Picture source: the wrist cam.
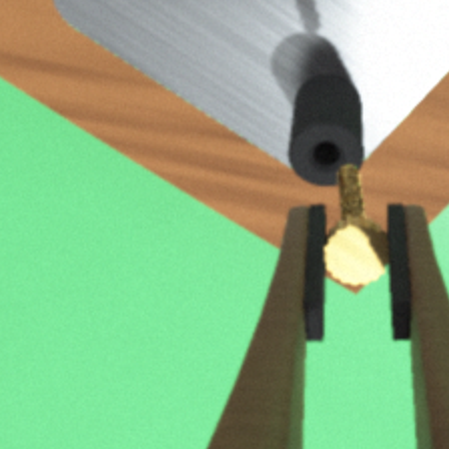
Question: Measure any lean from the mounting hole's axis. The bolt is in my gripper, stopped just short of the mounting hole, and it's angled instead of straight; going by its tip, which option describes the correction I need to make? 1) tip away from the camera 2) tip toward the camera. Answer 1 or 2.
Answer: 2
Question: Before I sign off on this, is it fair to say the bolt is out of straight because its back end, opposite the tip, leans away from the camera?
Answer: No
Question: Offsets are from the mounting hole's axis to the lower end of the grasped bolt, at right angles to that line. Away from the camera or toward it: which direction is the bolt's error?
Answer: Toward the camera.
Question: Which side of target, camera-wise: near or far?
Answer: Near.
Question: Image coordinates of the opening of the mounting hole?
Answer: [326, 156]
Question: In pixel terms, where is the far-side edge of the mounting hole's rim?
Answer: [326, 168]
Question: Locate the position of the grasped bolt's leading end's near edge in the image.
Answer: [348, 164]
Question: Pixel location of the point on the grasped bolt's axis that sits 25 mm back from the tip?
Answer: [357, 254]
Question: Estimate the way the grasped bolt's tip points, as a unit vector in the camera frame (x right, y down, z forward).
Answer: [-0.08, -0.39, 0.92]
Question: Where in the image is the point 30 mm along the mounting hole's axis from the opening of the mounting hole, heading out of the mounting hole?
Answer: [321, 287]
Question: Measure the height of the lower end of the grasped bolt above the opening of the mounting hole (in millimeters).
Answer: 9.1 mm
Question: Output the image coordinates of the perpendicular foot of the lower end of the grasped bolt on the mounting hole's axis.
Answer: [324, 189]
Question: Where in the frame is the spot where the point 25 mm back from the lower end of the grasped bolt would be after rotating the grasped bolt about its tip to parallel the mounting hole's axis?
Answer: [349, 294]
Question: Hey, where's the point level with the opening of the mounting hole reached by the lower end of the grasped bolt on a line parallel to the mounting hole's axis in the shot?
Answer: [348, 141]
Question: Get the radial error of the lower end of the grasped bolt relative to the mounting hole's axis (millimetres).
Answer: 4.2 mm
